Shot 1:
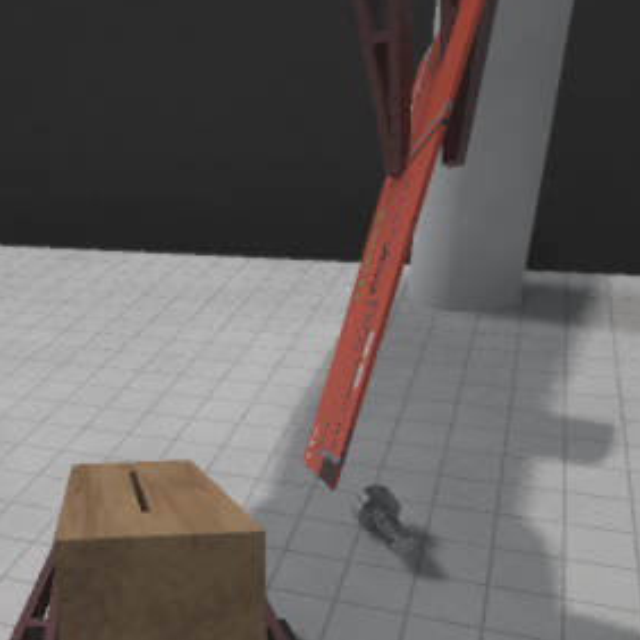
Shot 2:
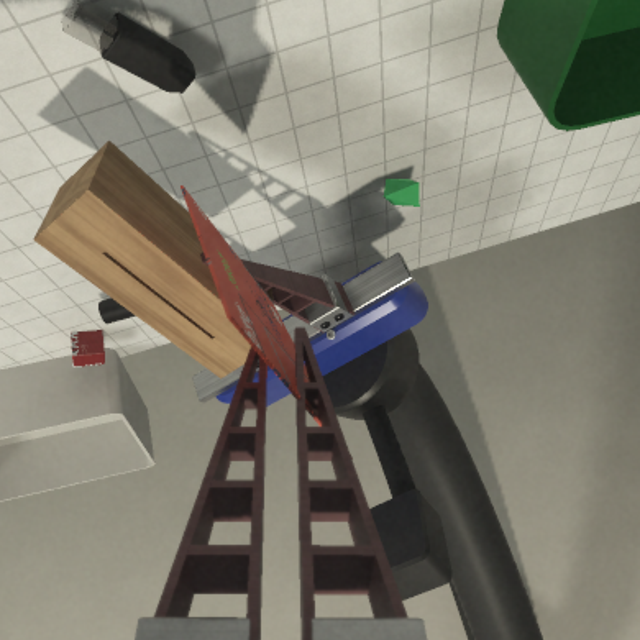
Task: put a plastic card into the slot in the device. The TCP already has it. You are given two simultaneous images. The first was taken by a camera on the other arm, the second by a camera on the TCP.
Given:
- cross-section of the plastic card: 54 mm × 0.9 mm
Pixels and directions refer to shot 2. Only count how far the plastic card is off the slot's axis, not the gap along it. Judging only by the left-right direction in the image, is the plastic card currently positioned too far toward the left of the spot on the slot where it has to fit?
No

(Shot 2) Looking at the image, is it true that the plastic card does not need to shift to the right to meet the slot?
Yes

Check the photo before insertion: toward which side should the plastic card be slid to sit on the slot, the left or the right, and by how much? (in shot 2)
The left, 20.9 mm

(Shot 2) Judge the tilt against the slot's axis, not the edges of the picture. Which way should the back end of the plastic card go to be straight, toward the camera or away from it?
Away from the camera, by 13°.

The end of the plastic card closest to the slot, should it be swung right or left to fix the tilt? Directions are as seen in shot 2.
It should be swung right.

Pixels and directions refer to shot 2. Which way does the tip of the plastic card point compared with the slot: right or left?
Left

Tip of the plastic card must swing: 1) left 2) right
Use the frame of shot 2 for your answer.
2

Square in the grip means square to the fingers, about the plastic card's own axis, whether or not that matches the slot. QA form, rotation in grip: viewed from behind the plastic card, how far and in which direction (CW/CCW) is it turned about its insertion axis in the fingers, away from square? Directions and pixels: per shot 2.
32° CCW

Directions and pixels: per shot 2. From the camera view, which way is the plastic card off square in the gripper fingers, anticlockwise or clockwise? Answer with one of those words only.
anticlockwise

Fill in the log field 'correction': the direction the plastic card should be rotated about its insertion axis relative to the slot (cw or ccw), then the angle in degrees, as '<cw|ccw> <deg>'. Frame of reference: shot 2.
ccw 9

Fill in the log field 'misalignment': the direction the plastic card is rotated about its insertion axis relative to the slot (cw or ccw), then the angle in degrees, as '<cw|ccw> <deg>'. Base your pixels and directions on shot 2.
cw 9

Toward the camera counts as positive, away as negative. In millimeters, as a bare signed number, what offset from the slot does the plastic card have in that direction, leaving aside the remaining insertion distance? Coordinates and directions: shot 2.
27.9

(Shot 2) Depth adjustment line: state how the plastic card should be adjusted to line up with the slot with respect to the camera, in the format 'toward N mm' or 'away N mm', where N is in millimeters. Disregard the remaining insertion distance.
away 27.9 mm

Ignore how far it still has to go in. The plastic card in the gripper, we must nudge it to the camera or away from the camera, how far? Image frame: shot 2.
Away from the camera, 27.9 mm.
